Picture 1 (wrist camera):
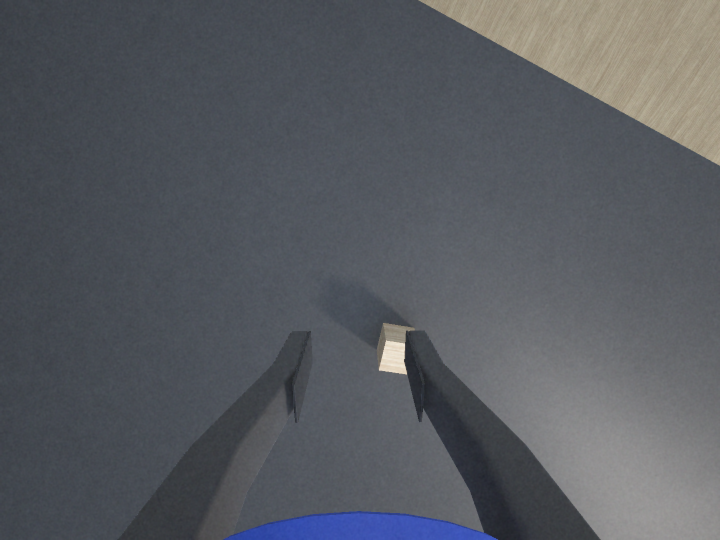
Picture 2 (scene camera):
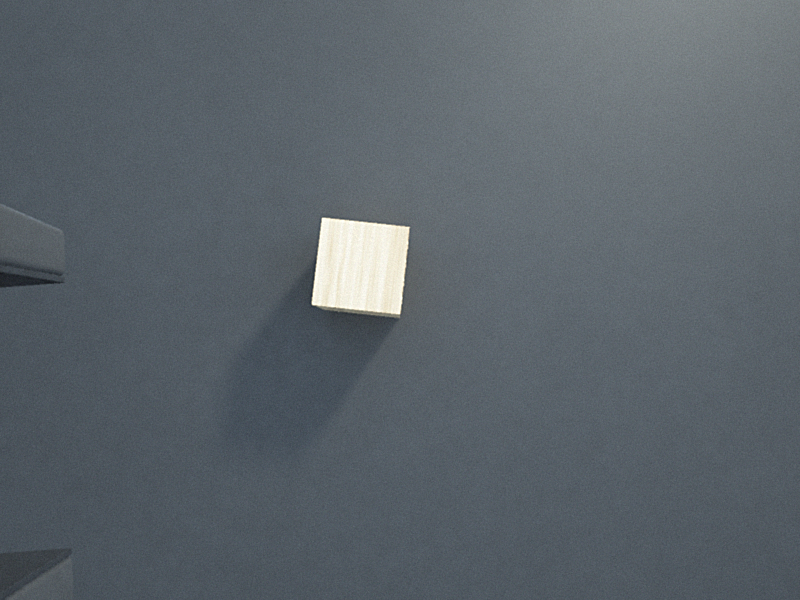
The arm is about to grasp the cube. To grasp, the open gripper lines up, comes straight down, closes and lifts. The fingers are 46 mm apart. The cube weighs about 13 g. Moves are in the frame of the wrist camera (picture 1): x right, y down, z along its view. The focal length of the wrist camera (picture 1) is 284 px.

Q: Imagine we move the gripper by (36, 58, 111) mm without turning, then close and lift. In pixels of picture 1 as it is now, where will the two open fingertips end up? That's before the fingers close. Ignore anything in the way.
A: (374, 378) and (426, 377)

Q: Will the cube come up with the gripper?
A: No.
